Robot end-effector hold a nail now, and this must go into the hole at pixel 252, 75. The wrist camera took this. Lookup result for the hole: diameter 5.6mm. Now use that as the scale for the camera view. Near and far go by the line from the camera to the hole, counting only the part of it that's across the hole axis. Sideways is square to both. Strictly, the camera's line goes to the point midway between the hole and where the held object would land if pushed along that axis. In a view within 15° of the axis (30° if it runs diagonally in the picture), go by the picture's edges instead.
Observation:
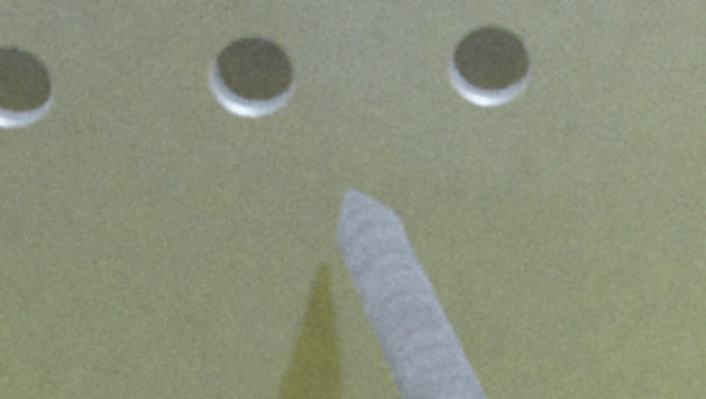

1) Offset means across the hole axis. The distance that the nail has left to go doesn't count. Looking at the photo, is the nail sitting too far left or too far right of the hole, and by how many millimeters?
Too far right, 9 mm

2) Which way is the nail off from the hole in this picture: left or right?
right

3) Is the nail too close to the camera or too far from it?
Too far

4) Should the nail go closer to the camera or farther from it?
Closer

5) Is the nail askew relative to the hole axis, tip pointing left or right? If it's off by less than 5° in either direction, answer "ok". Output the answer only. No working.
Left
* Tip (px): (349, 191)
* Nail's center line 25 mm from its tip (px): (429, 367)
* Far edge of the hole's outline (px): (241, 109)
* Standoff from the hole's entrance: 5 mm
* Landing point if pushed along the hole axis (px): (358, 159)
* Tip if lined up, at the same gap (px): (239, 105)
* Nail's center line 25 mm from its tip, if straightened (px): (297, 382)
